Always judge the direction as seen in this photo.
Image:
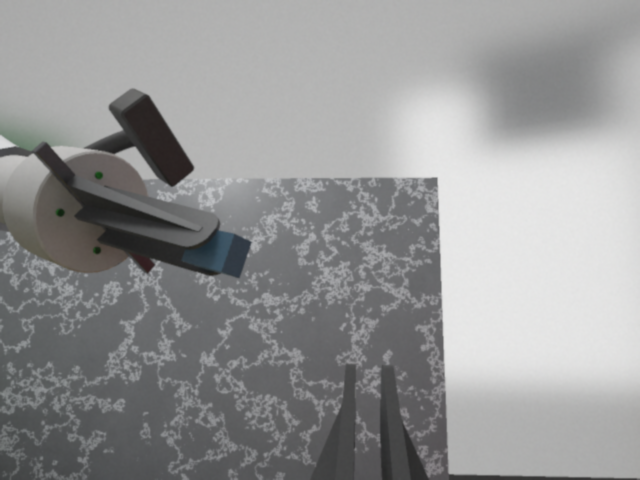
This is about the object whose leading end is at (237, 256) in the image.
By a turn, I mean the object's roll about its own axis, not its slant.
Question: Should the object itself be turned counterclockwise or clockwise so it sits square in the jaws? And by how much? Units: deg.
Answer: 24° clockwise
